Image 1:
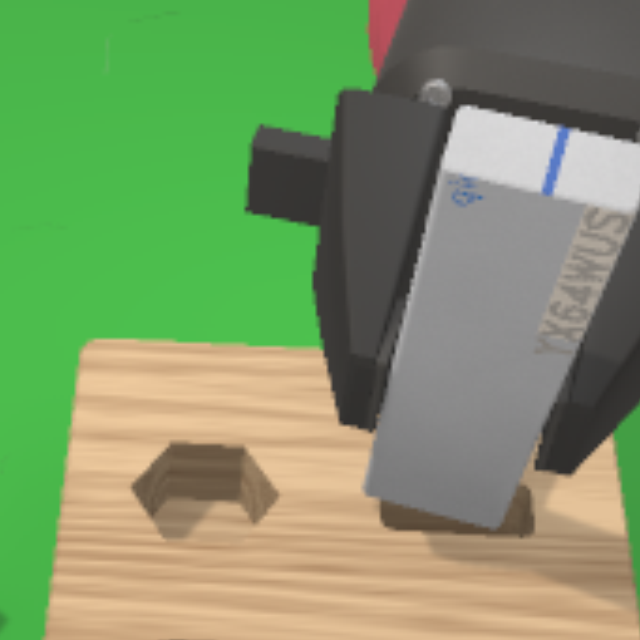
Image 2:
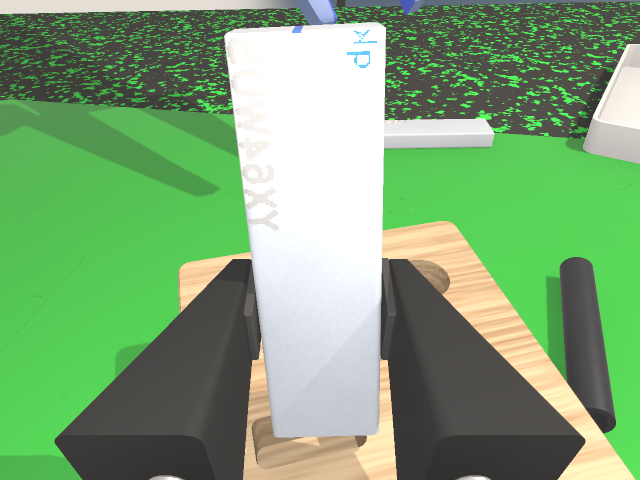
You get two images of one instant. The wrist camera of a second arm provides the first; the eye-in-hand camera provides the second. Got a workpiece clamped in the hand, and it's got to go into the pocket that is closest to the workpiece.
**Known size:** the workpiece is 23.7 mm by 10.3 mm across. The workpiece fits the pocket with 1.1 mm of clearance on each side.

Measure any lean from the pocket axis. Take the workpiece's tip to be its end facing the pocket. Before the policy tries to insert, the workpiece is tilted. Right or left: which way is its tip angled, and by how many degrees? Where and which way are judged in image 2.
Right, 2 degrees
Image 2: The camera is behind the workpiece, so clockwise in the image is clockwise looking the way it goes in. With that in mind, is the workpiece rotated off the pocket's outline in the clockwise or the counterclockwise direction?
It's rotated off in the clockwise direction.
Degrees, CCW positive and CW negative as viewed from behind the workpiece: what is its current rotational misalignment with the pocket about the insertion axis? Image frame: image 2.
-14°
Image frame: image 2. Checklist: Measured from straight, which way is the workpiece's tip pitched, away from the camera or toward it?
The tip is pitched 14° toward the camera.
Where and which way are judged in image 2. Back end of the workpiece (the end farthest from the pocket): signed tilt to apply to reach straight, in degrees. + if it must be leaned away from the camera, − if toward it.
-14°
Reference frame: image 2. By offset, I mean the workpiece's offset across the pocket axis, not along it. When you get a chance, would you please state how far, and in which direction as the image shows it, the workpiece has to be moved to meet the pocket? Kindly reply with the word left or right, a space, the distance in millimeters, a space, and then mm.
left 4.0 mm
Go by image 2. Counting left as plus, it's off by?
-4.0 mm
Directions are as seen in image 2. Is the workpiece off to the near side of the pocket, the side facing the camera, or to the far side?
far
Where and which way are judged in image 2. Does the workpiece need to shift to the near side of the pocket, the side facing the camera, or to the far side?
near
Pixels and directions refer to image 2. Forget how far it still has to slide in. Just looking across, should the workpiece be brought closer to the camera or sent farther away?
closer
